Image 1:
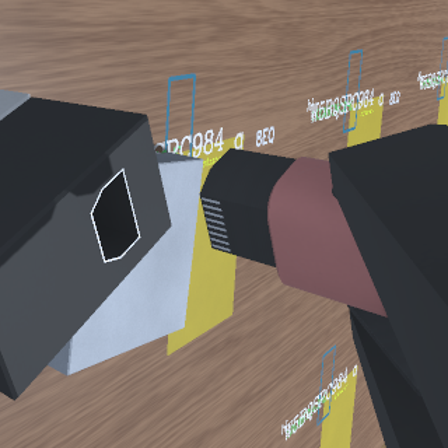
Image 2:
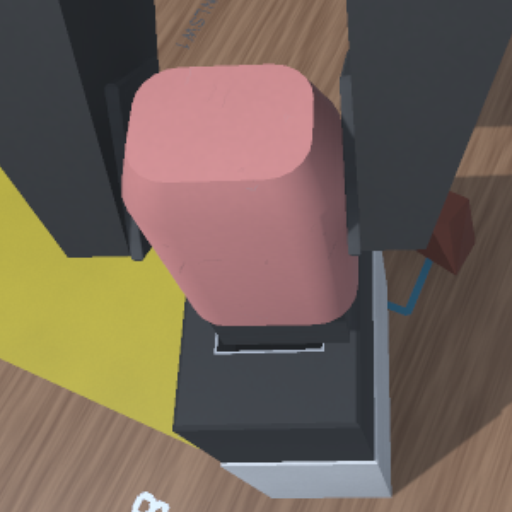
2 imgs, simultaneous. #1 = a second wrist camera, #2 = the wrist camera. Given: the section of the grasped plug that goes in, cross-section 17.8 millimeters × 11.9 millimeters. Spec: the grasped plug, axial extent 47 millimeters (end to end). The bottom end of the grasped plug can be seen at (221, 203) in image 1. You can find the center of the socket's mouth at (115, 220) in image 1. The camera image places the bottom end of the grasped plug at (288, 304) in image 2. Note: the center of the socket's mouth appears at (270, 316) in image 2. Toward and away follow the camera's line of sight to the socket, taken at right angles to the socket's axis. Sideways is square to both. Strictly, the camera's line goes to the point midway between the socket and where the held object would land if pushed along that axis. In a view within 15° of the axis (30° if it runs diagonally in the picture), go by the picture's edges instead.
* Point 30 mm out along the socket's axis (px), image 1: (253, 262)
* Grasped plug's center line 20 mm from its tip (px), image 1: (333, 230)
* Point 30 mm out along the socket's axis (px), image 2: (231, 247)
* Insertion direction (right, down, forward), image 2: [0.08, 0.44, 0.89]
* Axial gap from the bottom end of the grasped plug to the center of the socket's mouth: 22.1 mm
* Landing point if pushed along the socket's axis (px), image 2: (309, 347)
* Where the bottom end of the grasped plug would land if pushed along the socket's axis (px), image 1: (123, 179)
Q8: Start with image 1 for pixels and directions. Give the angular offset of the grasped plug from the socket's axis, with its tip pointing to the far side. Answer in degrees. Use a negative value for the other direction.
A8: +2
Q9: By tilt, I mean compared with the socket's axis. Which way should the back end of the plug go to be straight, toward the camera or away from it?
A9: Away from the camera, by 2°.
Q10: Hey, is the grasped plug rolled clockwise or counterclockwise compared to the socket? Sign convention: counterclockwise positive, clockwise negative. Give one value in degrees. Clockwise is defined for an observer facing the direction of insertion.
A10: 0
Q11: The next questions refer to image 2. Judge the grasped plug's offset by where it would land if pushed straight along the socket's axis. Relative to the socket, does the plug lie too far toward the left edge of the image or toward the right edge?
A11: It lies too far toward the right edge.
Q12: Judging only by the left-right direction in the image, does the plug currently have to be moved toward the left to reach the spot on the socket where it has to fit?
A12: Yes
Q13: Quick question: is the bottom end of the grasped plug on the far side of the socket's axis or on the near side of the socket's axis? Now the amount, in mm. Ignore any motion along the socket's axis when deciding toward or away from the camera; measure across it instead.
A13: Near side, 8.4 mm
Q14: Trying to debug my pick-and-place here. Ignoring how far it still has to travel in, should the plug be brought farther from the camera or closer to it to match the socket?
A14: Farther
